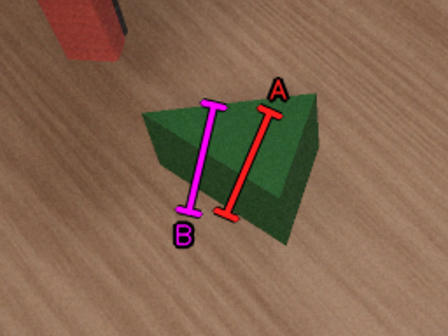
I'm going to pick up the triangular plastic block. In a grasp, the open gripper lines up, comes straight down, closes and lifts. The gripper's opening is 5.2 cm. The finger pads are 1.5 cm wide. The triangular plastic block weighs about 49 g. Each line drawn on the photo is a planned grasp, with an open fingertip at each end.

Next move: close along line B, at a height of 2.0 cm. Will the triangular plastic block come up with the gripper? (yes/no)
yes
